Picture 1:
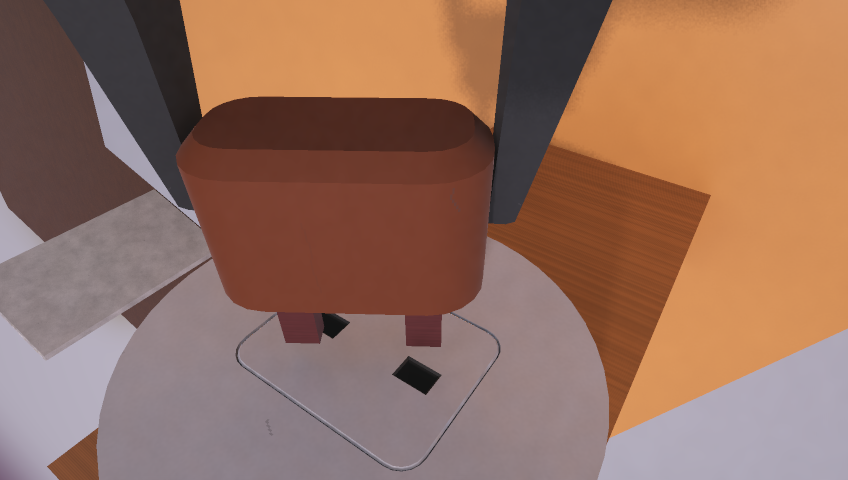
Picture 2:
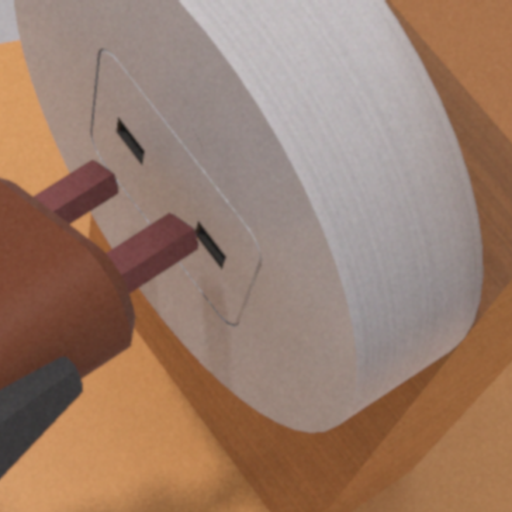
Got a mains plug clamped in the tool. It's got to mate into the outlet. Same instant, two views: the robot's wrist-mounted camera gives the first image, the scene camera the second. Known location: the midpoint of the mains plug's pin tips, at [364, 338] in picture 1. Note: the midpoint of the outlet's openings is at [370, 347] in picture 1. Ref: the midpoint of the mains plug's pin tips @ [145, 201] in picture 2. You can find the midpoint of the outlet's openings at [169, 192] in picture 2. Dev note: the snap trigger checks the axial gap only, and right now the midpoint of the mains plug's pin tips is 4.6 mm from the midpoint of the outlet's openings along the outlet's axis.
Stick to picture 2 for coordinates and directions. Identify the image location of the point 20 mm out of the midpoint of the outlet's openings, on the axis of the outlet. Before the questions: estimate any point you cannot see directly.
[66, 256]
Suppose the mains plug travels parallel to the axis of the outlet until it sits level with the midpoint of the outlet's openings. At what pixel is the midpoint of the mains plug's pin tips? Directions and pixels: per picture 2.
[169, 186]
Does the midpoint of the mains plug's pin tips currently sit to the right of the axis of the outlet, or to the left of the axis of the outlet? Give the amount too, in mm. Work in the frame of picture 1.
1 mm left
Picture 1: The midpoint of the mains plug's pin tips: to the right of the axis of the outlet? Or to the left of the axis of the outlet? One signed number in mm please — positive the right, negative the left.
-1
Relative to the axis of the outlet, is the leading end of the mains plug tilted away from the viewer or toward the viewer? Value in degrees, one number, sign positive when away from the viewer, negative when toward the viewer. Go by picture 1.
0
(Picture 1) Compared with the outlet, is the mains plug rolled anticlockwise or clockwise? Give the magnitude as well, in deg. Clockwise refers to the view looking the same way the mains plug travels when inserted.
32° anticlockwise
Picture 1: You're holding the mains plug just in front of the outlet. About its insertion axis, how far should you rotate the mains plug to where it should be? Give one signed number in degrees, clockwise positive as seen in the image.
+32°
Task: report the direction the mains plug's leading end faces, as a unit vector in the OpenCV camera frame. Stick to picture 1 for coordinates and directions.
[0.01, 0.76, 0.65]
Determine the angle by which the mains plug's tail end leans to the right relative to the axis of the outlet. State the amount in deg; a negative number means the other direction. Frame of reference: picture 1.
-2
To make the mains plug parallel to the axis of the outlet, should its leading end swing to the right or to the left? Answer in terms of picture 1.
Left
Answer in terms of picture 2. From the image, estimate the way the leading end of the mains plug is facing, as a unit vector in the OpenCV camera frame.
[0.82, -0.54, 0.20]
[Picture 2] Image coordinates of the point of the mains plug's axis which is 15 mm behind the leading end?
[69, 249]
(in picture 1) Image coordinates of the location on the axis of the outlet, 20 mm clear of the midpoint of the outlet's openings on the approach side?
[365, 270]
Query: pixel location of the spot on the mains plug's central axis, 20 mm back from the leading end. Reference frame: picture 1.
[354, 256]
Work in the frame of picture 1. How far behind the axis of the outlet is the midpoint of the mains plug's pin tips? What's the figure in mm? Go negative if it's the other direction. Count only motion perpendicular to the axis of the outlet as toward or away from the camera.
-1
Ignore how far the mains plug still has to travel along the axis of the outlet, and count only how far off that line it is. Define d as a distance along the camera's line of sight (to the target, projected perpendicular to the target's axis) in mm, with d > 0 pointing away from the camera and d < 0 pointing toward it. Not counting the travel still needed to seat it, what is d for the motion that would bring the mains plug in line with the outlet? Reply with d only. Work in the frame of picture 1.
1
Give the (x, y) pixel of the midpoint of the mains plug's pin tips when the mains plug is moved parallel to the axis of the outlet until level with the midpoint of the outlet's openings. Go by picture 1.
[365, 353]
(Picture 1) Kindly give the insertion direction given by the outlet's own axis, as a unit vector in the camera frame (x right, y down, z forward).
[-0.03, 0.77, 0.64]
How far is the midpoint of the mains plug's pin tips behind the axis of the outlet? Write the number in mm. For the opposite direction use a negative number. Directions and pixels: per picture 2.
-1
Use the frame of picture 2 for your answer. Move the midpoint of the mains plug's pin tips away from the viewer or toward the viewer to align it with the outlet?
Away
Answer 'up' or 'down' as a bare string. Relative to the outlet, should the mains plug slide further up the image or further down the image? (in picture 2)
down
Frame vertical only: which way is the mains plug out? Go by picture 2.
Toward the top
